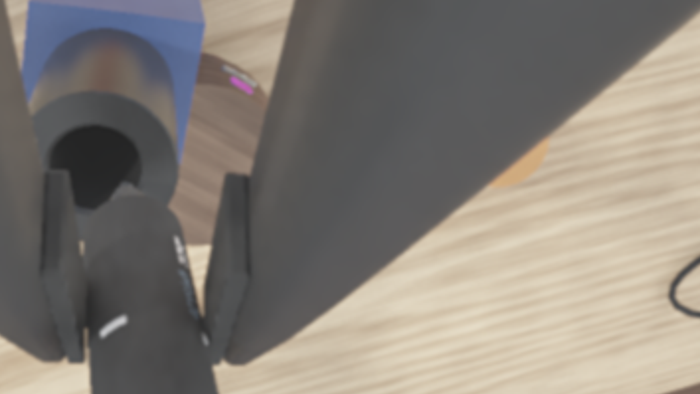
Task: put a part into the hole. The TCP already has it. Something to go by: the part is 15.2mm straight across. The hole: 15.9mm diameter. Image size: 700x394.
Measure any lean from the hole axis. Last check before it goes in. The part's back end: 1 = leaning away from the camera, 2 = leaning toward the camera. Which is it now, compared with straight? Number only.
1

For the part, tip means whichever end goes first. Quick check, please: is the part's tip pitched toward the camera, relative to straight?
Yes

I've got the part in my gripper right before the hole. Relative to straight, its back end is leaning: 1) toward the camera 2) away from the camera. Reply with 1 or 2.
2

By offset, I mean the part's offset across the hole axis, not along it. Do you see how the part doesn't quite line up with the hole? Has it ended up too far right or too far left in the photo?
It's ended up too far right.

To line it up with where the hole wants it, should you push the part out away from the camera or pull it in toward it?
Pull in

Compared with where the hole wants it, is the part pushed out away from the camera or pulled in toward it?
Pushed out

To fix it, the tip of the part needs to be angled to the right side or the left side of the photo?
It needs to be angled to the right side.

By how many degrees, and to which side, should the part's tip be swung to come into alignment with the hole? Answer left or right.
5 degrees, right

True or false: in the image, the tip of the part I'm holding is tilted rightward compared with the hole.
False
